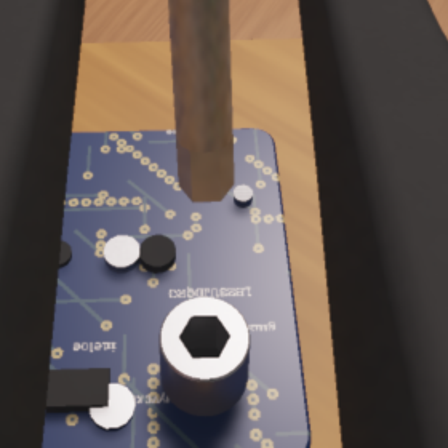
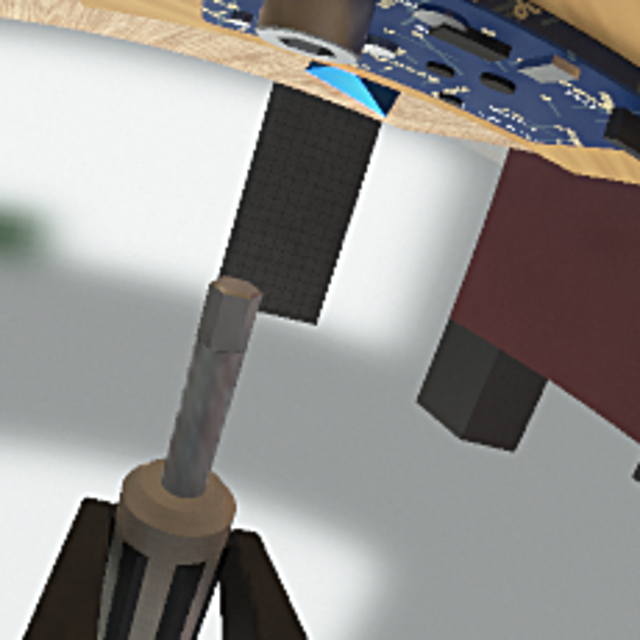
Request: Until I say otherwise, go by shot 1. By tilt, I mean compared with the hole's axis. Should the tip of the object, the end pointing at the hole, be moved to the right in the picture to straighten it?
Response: No
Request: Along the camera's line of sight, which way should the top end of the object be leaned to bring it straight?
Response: Toward the camera
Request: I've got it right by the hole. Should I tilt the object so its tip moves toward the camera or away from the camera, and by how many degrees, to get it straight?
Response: Tip away from the camera, 9°
